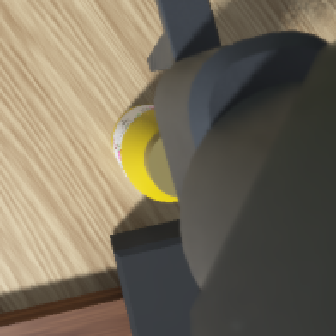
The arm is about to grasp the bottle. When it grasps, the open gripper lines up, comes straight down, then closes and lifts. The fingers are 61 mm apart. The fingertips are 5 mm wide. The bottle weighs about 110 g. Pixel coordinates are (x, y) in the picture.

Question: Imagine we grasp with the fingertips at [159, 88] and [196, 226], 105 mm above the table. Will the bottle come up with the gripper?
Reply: Yes.
